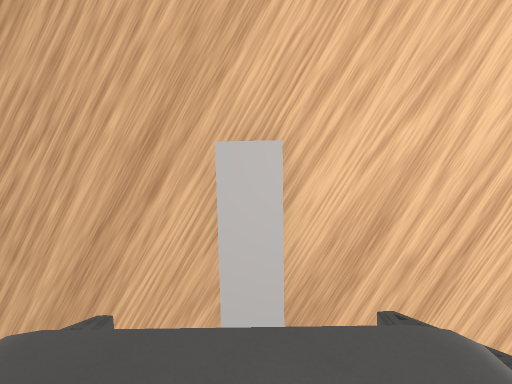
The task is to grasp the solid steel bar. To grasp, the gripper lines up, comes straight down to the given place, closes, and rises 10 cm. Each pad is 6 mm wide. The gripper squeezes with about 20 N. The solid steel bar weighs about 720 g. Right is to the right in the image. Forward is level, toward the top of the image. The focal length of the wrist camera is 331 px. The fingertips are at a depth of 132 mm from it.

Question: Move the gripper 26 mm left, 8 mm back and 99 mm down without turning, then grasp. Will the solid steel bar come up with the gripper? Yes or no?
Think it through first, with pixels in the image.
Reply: Open fingertips: (141, 261) and (290, 258)
Their height above the table: 7 mm
Way in: clear.
The fingers overlap it by 6 mm from their tips.
Width at the pads: 43 mm
Once gripped, the pads press on it head-on.
Weight: about 720 g
Center of mass: (251, 257), 2 mm horizontally from the middle of where it's gripped
The pads can hold that.
Answer: Yes

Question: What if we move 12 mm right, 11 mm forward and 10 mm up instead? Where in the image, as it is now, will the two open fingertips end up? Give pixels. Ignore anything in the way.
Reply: (132, 307) and (421, 303)

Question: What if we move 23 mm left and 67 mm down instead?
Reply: (126, 265) and (300, 262)

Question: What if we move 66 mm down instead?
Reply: (163, 266) and (339, 262)

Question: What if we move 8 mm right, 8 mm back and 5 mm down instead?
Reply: (138, 333) and (391, 330)

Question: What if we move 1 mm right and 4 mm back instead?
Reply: (116, 332) and (378, 328)
